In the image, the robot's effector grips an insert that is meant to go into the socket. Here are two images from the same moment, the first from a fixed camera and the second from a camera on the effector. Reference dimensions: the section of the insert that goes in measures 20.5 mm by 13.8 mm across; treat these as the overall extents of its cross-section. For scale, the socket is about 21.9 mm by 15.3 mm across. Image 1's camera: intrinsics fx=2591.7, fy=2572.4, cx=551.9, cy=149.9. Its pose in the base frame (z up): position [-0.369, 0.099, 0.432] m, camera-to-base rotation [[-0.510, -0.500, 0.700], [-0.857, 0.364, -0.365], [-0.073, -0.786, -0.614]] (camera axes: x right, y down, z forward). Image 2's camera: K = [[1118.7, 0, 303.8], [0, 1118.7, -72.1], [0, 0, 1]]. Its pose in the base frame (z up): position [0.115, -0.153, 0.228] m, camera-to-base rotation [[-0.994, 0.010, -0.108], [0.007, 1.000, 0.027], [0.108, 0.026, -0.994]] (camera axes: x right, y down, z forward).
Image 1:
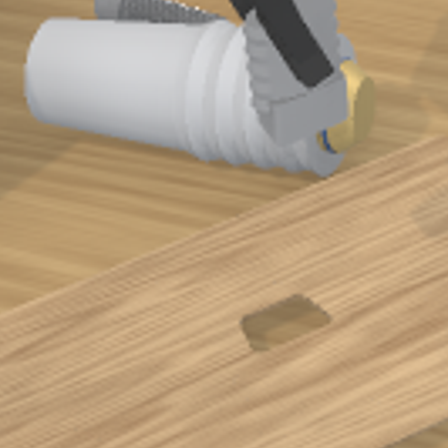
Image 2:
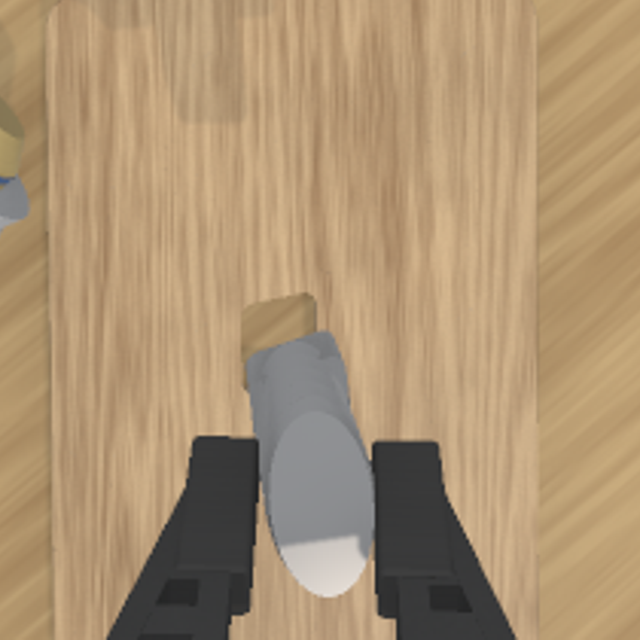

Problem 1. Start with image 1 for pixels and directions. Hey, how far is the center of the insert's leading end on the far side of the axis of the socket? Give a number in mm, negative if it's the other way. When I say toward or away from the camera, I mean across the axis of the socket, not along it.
7
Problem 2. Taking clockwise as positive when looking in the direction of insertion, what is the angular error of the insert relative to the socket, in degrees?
-6°
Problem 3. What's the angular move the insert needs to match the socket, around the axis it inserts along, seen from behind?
6 degrees clockwise
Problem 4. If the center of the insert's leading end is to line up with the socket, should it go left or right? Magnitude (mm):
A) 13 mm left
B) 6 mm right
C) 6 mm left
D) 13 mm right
A
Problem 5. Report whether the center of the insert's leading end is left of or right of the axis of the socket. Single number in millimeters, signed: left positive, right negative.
-13
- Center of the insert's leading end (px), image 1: (300, 121)
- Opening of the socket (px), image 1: (282, 321)
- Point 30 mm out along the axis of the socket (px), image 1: (265, 230)
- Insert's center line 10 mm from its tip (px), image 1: (297, 87)
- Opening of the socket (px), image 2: (279, 348)
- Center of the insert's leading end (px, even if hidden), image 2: (296, 401)
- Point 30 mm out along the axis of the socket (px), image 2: (294, 416)
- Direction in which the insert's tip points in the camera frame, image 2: [-0.10, 0.03, 0.99]
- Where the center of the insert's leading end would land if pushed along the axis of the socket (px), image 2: (268, 277)
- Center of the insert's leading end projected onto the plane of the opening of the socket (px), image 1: (329, 295)
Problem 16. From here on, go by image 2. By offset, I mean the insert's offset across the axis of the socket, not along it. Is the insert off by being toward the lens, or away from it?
Toward the lens, 14 mm.
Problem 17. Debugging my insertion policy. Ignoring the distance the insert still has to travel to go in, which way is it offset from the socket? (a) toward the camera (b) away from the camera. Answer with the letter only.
a
